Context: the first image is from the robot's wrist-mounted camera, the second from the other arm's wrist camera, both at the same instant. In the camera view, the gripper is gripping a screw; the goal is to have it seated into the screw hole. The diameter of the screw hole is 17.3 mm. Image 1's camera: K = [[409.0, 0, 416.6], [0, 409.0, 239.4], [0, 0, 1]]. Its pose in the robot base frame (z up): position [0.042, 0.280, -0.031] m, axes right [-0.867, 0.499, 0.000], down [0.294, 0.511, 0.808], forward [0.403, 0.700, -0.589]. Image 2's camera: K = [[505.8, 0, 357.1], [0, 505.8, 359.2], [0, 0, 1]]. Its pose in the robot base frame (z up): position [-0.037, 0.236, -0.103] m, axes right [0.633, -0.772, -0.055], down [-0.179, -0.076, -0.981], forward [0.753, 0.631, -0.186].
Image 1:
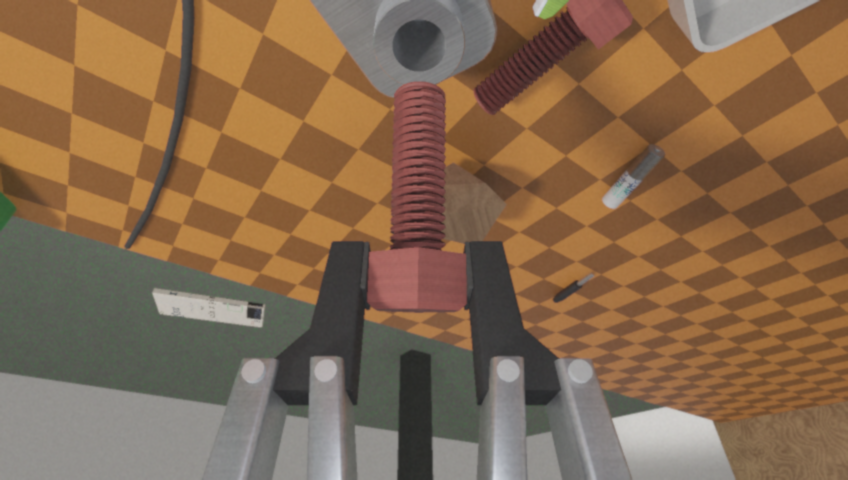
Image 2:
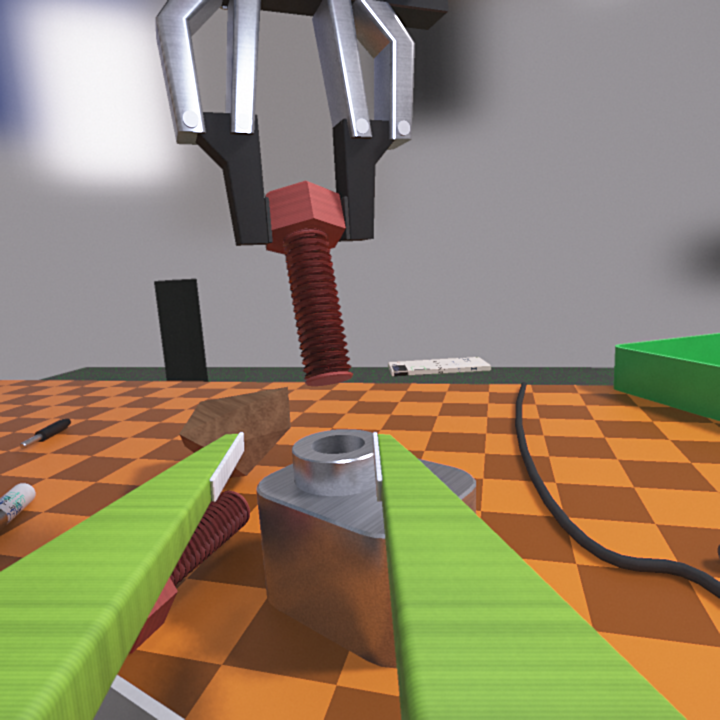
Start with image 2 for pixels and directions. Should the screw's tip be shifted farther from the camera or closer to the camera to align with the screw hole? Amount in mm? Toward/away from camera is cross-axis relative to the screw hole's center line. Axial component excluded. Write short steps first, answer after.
Image 2: tip at [329, 381], screw hole at [338, 443]
Image 1: tip at [420, 95], screw hole at [419, 46]
Let g be the gap along the axis, d the offset away from image 2's camera, and s the offset to the right in image 2
s ≈ -1.5 mm
In image 2 it looks 20.0 mm out along the axis: 0.94 g + 0.34 d = 20.0
In image 1 it looks 13.3 mm out along the axis: 0.48 g + 0.84 d - 0.27 s = 13.3
Solving: g = 19.8 mm, d = 4.0 mm
Final answer: 4.0 mm closer
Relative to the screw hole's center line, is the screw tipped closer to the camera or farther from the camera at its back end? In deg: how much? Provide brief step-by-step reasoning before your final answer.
If it were straight, the screw would be seen about 77° from end-on
It's seen about 100° from end-on
Its back end leans 100 - 77 = 23° farther from the camera, so its tip points closer to the camera
Final answer: 23° farther
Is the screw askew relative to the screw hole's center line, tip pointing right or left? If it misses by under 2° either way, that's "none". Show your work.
Tip at [329, 381]
50 mm back along its center line: [305, 238]
If it were straight, that would be at [318, 219]
The difference has a component of 15.8 px left
At about 3.12 px/mm, that's 15.8 / 3.12 = 5.1 mm
Its back end leans asin(5.1 / 50) = 6° that way, so its tip points right
Final answer: right
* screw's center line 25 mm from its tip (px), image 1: [418, 173]
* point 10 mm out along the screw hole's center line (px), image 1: [419, 64]
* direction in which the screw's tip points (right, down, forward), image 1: [0.02, -0.98, 0.22]
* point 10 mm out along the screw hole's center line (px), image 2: [336, 413]
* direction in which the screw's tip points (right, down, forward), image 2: [0.18, 0.96, -0.20]
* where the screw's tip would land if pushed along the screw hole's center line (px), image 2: [333, 440]
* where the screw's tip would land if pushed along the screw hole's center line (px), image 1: [419, 59]
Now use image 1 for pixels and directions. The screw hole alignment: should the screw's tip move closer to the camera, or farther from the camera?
closer
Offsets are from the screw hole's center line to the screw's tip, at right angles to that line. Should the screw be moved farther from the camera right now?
No
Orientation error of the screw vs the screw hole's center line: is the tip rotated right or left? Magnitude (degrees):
1° right
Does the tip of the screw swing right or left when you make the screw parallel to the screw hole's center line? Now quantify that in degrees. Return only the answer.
1° left
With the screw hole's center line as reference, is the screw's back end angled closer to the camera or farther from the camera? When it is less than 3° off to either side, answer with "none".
farther
